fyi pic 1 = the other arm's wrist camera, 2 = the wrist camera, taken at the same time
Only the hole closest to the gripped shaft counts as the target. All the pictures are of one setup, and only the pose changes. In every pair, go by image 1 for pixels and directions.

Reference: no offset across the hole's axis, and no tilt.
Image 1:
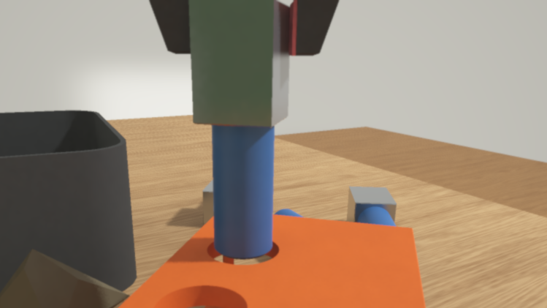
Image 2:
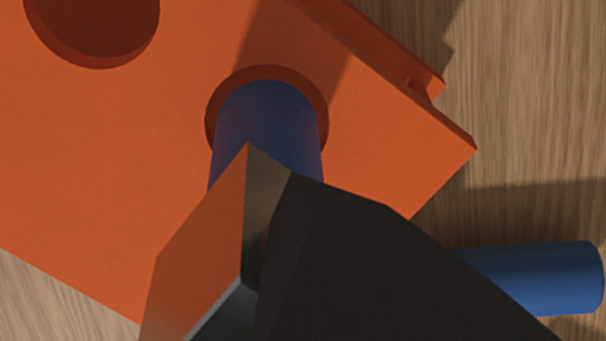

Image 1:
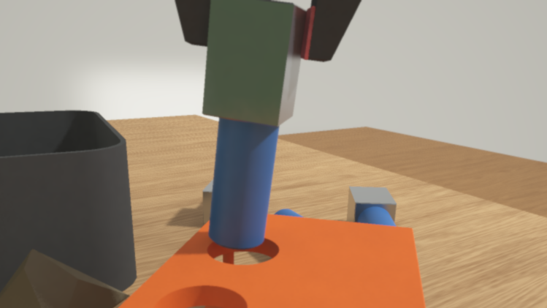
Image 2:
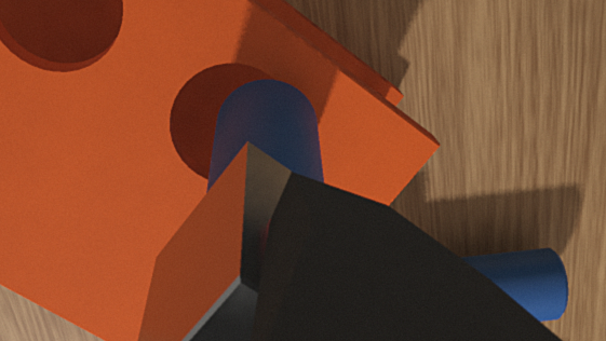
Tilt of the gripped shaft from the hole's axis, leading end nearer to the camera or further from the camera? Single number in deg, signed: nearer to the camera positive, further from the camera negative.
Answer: -2
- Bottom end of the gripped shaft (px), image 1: [236, 238]
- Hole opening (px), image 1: [243, 248]
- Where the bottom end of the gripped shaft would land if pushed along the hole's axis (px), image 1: [236, 241]
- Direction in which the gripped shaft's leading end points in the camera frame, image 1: [-0.12, 0.94, 0.33]
